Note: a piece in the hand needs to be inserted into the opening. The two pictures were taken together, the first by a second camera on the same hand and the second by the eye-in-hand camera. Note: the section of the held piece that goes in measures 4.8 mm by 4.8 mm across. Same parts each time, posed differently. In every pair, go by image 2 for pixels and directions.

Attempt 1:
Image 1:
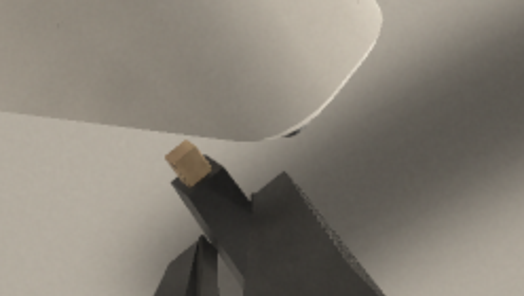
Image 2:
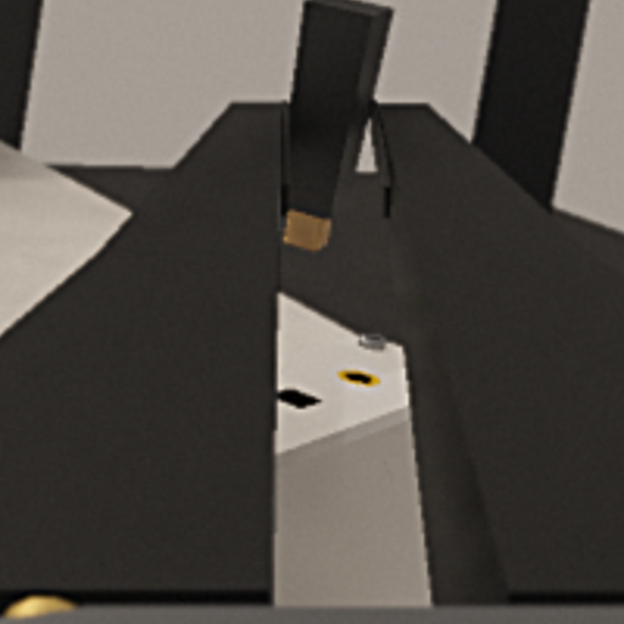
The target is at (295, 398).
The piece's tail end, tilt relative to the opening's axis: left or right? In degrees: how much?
Right, 0.9°
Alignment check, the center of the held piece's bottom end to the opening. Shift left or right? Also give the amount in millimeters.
Right, 2 mm
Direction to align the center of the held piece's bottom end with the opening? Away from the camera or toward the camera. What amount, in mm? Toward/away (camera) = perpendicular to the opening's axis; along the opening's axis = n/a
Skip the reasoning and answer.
Toward, 2 mm
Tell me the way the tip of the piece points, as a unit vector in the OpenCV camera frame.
[-0.18, 0.97, 0.16]

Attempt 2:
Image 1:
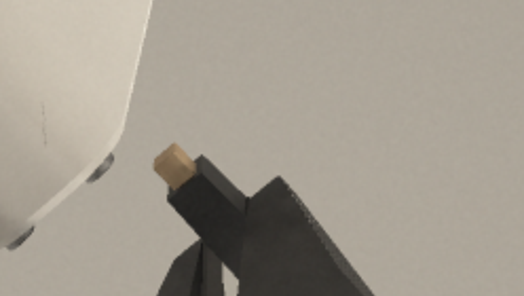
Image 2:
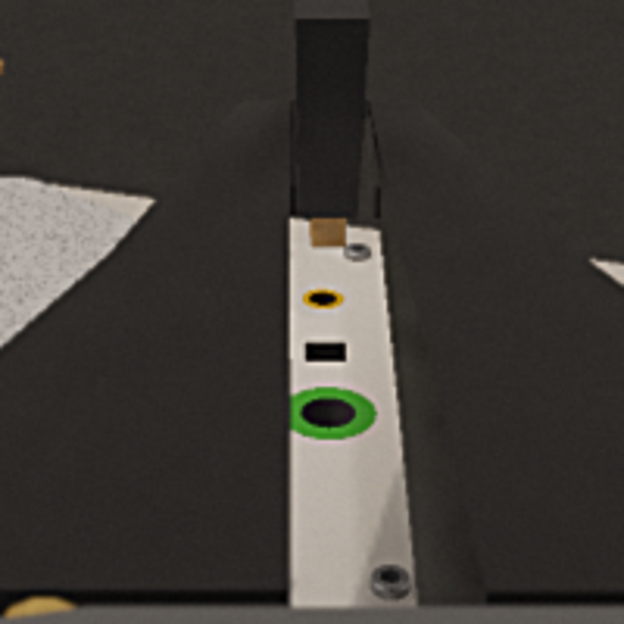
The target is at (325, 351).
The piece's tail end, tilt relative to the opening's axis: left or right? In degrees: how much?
0.0°
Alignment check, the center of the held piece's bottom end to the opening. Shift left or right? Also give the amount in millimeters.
0 mm
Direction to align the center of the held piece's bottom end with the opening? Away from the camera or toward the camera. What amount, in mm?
0 mm
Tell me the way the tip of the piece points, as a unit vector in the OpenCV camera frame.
[-0.01, 0.96, 0.29]

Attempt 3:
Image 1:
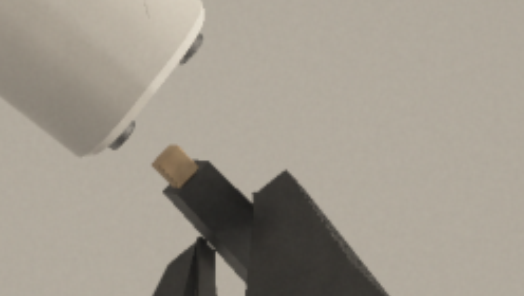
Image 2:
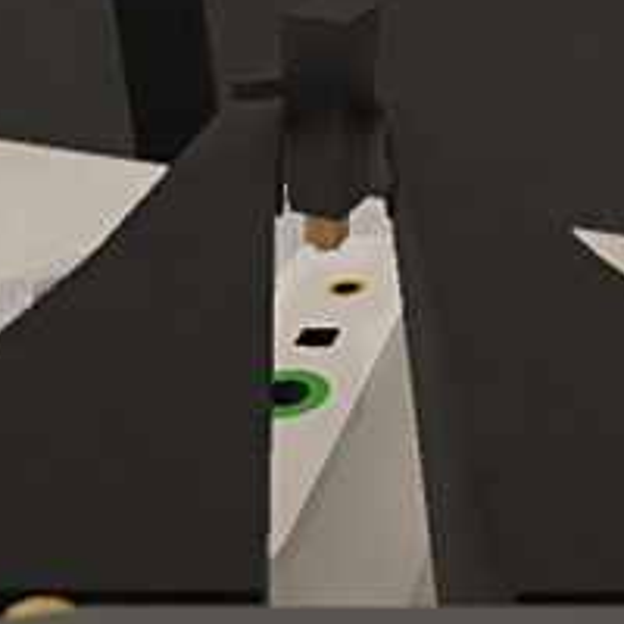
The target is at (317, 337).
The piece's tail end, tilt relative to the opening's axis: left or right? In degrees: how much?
Right, 7.1°
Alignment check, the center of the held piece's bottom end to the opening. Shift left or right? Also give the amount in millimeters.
Left, 3 mm
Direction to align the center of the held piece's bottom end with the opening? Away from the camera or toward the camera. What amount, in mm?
Away, 5 mm
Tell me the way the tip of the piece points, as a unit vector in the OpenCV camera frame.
[-0.01, 0.96, 0.29]

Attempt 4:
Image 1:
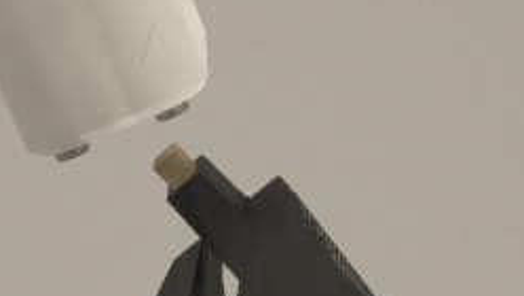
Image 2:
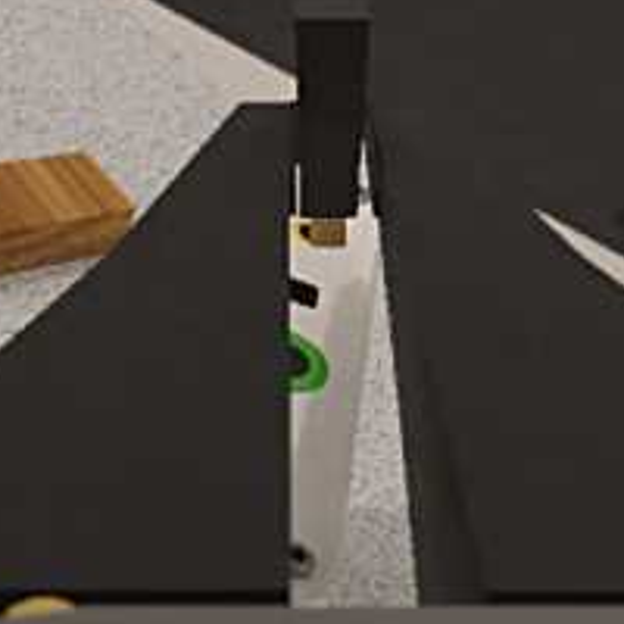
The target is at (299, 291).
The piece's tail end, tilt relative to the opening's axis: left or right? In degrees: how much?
Left, 20.3°
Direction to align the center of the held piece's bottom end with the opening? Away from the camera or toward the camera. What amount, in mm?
Away, 4 mm
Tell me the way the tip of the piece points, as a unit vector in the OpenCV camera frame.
[-0.01, 0.96, 0.29]

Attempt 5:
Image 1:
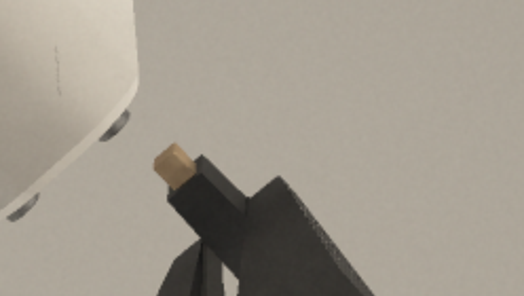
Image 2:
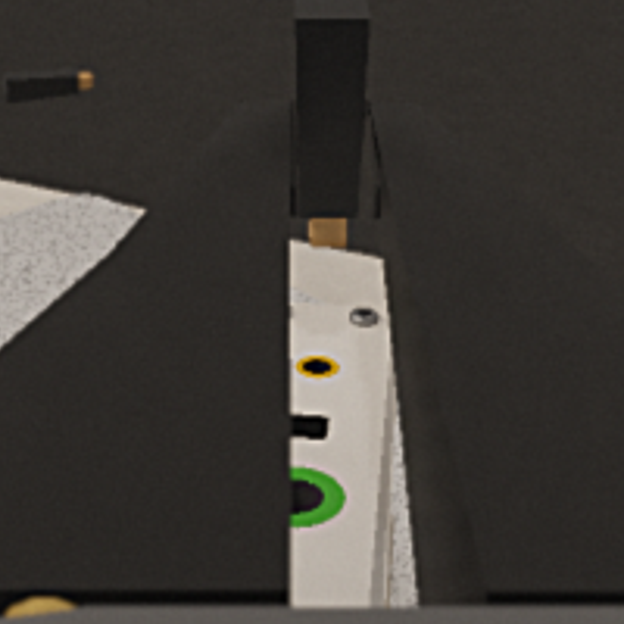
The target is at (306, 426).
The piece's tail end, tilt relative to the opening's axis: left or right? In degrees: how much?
Left, 0.7°
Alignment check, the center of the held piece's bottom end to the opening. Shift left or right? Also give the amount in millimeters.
Left, 2 mm
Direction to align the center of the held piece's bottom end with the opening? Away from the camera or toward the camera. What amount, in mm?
Toward, 11 mm
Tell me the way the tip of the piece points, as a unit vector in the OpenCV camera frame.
[-0.01, 0.96, 0.29]

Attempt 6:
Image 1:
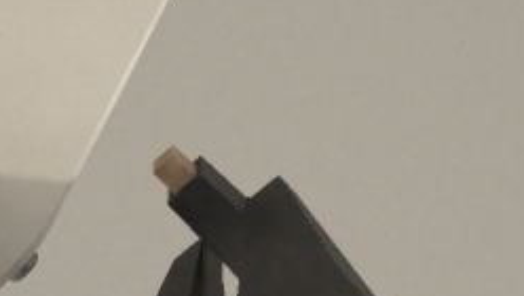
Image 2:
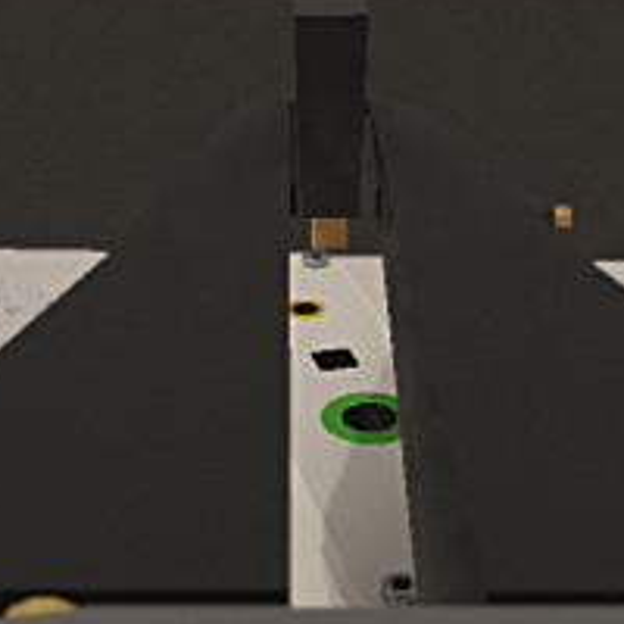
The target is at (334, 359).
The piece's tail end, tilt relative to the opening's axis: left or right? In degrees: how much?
Left, 0.4°
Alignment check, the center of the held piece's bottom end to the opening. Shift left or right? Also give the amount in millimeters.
Right, 1 mm
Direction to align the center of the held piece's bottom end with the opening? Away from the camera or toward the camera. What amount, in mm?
Toward, 3 mm
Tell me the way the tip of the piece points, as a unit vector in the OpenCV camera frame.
[0.00, 0.97, 0.25]
